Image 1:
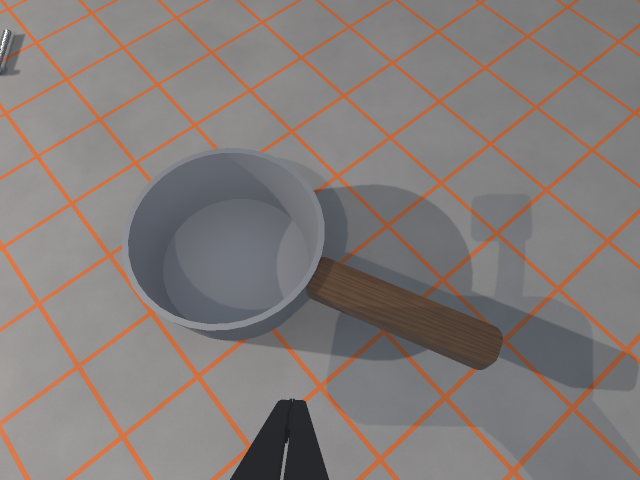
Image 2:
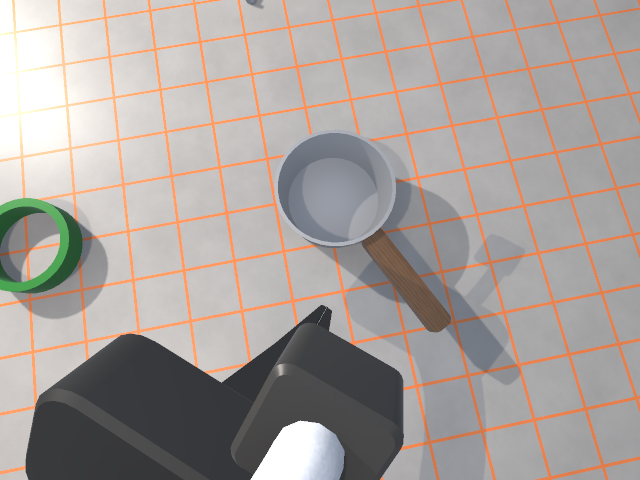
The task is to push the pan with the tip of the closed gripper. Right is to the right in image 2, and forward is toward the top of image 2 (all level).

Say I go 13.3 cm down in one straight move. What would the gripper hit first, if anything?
Nothing
